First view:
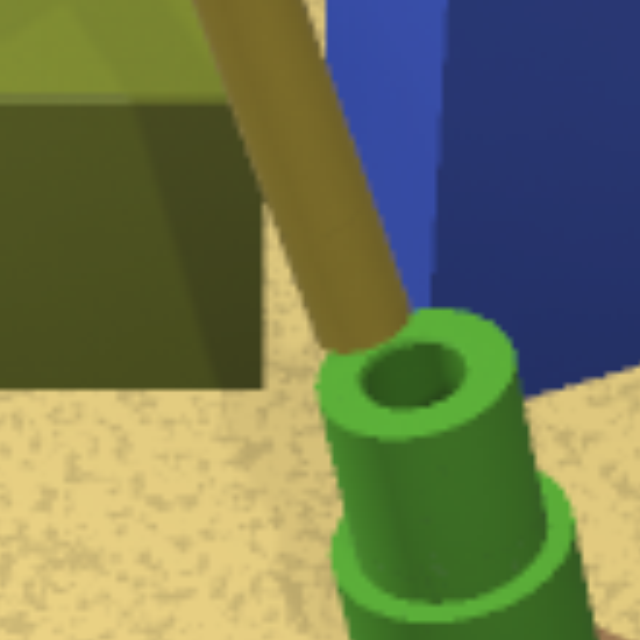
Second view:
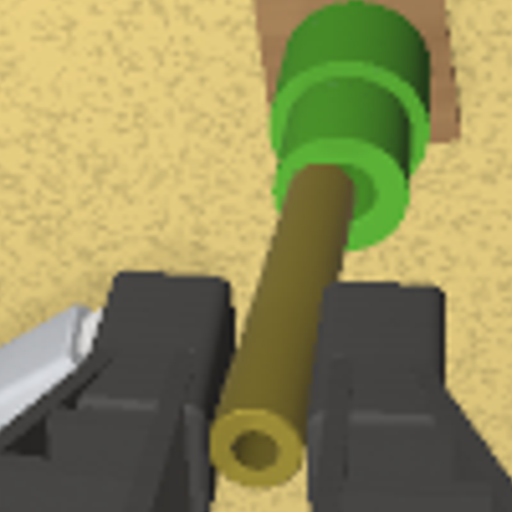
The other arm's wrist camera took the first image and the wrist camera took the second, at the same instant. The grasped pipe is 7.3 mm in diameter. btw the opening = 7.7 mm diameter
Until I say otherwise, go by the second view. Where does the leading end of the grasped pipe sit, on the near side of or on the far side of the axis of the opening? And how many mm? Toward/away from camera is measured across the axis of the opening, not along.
Near side, 2 mm
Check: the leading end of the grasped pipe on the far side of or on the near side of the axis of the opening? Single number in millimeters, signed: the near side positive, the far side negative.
2
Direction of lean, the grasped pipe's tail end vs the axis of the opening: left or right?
Left
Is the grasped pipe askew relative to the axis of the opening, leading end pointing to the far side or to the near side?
Far side
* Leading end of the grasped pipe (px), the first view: (363, 324)
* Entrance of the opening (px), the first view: (415, 372)
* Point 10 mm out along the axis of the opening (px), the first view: (390, 264)
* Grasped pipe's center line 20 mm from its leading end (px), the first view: (280, 90)
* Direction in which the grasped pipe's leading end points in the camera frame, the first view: [0.28, 0.81, 0.52]
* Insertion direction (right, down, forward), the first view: [0.17, 0.77, 0.61]
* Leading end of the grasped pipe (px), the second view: (322, 193)
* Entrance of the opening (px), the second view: (340, 195)
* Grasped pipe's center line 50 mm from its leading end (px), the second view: (269, 395)
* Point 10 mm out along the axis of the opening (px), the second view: (334, 239)
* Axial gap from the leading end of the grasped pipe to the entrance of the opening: 4 mm
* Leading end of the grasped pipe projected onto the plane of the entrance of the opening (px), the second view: (325, 174)
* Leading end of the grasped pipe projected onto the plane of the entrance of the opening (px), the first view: (374, 371)
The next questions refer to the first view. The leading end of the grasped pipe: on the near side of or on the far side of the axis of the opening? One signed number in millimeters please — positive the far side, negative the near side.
1
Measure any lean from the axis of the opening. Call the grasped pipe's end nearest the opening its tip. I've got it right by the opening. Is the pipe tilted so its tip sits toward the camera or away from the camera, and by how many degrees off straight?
Tip toward the camera, 6°
